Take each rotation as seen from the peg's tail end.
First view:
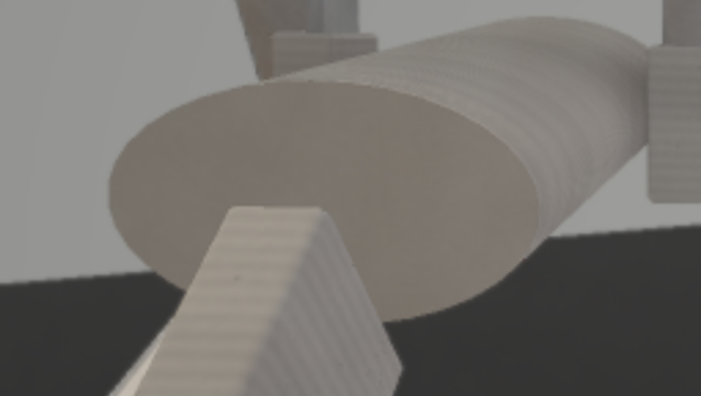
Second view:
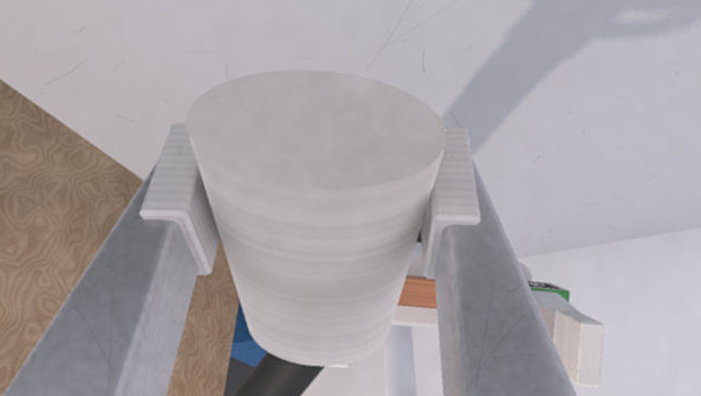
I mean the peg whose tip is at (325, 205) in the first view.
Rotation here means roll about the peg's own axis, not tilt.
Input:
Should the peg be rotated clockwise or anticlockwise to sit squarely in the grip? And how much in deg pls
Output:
anticlockwise, 2°

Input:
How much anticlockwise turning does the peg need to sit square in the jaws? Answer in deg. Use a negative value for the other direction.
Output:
2
